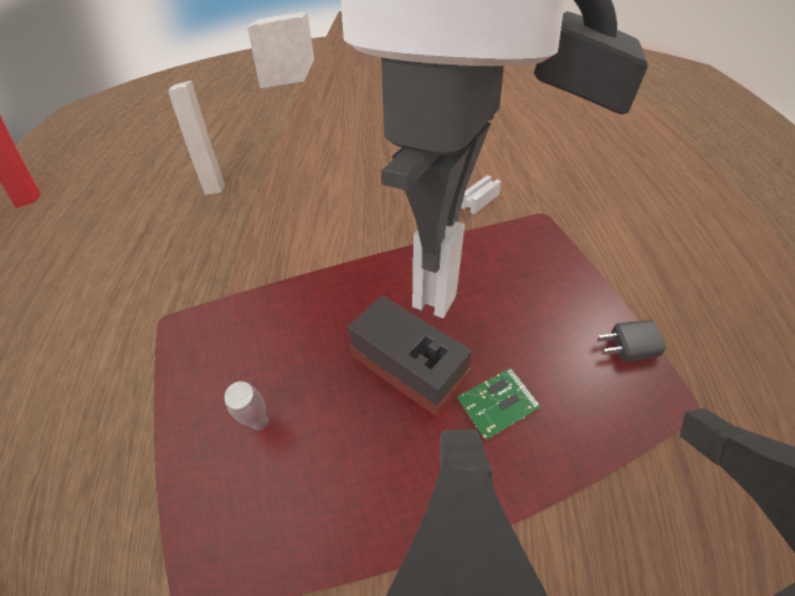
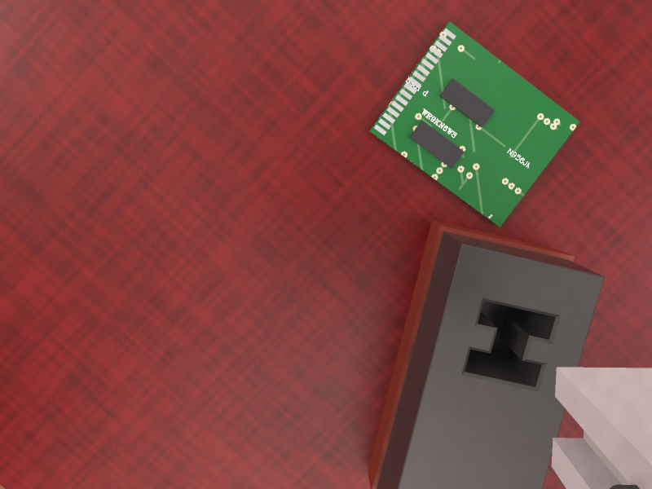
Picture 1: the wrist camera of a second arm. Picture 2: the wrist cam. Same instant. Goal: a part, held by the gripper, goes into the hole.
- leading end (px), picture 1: (434, 301)
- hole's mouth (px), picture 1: (428, 351)
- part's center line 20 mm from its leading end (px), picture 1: (436, 274)
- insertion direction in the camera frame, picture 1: [0.04, 0.65, 0.76]
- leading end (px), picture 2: (606, 417)
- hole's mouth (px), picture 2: (510, 345)
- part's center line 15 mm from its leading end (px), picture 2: (644, 456)
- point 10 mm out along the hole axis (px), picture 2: (523, 358)
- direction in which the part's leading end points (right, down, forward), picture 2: [0.02, -0.14, 0.99]
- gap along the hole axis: 52.5 mm
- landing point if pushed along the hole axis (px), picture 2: (515, 332)
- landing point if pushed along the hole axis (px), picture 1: (432, 354)
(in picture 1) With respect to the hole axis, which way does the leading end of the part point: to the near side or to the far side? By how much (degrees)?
near side, 2°
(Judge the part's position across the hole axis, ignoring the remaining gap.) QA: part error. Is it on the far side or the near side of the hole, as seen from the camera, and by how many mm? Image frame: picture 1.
Near side, 2.2 mm
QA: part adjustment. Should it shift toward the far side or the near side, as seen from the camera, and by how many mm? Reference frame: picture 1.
Far side, 2.2 mm
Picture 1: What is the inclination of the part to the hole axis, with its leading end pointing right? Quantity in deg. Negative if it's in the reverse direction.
-1
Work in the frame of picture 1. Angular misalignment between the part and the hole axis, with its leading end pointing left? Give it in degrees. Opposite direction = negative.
1
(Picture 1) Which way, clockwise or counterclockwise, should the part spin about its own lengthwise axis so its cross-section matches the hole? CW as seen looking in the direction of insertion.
clockwise
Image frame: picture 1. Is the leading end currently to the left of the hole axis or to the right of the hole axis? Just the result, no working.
right
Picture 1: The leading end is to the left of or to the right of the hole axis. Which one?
right
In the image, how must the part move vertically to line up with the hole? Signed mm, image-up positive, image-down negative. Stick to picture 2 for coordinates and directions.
-3.2 mm
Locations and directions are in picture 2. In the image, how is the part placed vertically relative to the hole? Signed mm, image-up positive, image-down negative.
+3.2 mm
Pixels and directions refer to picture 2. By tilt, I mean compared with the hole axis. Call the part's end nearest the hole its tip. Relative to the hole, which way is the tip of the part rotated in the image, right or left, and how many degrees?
Right, 3 degrees
